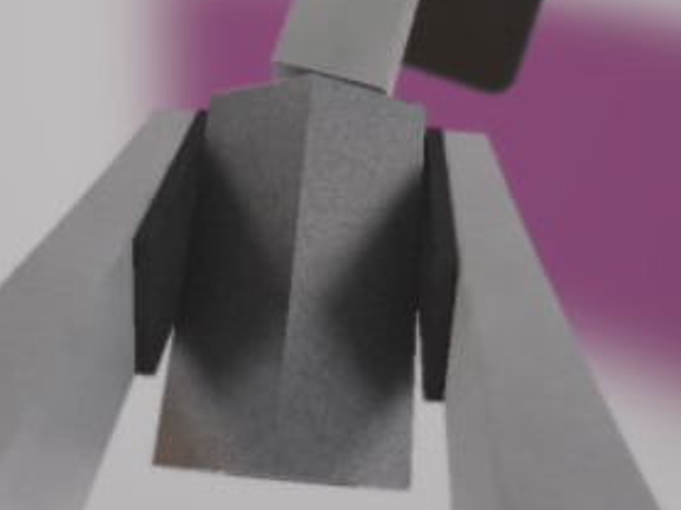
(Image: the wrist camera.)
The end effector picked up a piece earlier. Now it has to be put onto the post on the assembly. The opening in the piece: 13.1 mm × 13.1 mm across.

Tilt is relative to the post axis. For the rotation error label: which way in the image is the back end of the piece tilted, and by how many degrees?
Right, 11.2°
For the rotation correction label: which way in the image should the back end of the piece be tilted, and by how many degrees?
Left, 11.2°
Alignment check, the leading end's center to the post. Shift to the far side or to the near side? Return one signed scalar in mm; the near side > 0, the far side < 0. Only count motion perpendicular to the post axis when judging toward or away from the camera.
0
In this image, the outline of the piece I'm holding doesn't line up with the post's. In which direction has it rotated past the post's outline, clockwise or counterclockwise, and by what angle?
Counterclockwise, 2.3°.
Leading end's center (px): (320, 122)
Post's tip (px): (328, 98)
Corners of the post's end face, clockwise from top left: (270, 59), (386, 89), (380, 134), (277, 107)
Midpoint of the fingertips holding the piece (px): (316, 173)
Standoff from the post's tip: 3 mm
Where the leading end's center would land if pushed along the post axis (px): (328, 98)
